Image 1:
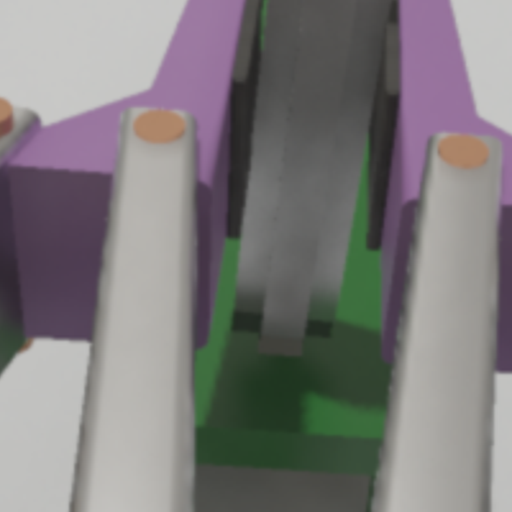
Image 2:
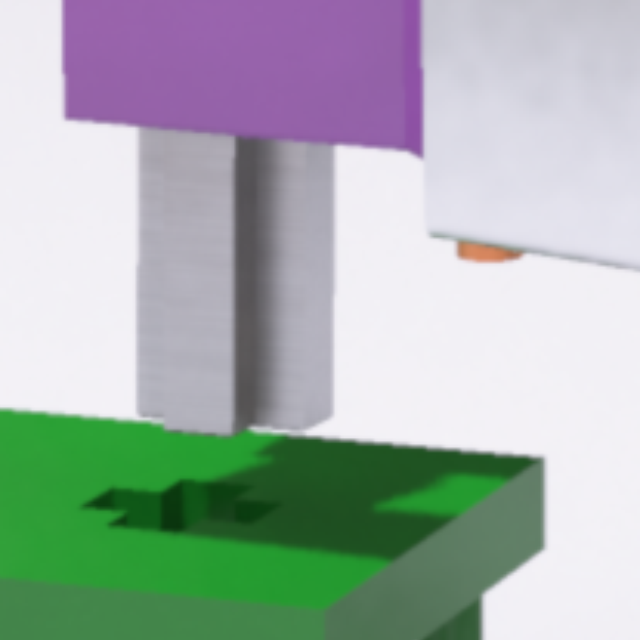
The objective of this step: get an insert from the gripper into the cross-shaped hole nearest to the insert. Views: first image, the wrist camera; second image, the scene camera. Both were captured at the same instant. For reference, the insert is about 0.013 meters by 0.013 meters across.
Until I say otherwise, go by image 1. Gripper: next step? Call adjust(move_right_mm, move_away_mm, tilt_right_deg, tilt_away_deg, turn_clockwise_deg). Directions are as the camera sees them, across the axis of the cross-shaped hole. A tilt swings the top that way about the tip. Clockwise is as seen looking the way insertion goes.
adjust(-0.2, 4.2, -3, 0, 0)
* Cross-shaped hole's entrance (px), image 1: (282, 319)
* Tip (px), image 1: (285, 303)
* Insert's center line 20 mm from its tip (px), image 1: (302, 181)
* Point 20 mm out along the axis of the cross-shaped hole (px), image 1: (290, 203)
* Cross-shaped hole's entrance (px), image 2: (181, 505)
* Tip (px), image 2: (235, 418)
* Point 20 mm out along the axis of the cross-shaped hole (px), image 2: (176, 233)
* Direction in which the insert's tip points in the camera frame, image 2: [-0.02, 0.99, 0.14]
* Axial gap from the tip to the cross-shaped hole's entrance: 7 mm
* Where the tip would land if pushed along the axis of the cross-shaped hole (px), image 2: (236, 509)
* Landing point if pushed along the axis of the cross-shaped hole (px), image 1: (282, 341)
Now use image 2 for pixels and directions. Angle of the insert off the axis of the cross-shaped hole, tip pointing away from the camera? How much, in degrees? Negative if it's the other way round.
-2.7
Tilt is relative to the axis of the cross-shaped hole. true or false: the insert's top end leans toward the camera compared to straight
false
